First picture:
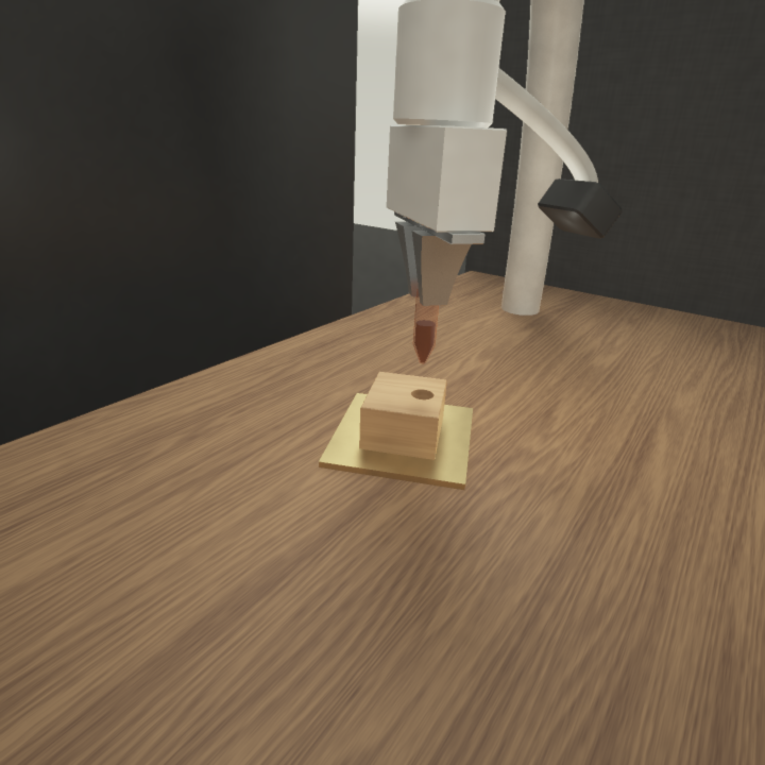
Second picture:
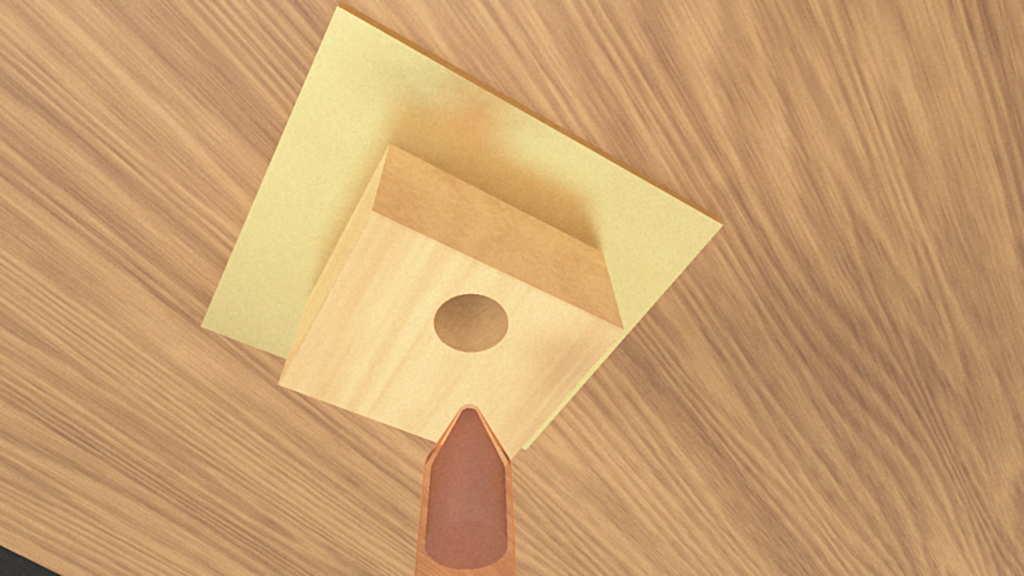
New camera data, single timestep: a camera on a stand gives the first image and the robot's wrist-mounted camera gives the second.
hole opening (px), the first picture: (422, 394)
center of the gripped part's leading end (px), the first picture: (422, 363)
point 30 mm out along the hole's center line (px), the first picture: (425, 357)
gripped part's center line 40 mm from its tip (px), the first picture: (426, 310)
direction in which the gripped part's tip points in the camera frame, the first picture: [-0.04, 0.91, 0.41]
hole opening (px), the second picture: (471, 324)
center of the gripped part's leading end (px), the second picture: (469, 410)
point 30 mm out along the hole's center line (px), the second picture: (469, 419)
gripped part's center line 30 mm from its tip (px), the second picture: (466, 542)
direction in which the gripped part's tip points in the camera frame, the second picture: [-0.03, -0.58, 0.81]
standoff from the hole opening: 25.7 mm
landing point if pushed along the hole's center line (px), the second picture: (470, 330)
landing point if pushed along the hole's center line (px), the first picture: (419, 394)

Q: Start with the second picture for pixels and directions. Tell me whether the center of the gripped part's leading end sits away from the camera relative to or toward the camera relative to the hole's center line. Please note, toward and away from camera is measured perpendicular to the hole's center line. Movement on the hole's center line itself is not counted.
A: away

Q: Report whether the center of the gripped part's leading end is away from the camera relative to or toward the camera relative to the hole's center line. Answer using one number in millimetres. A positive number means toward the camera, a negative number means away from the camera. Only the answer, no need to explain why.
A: -2.0

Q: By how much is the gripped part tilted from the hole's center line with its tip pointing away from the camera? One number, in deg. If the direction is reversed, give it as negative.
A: 0.0
